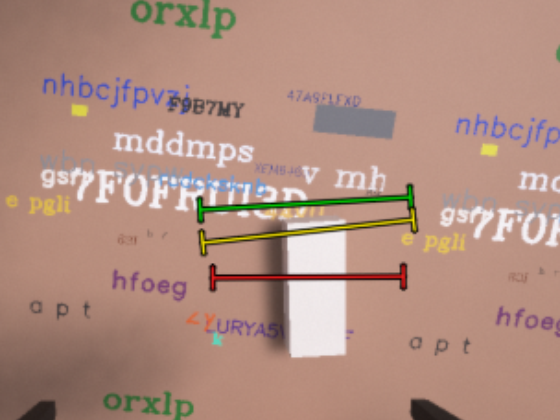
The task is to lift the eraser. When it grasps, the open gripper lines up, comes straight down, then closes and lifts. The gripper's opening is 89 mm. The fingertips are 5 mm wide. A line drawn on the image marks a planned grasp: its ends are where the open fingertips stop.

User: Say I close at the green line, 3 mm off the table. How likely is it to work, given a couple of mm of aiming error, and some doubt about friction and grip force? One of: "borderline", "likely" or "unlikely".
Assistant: unlikely
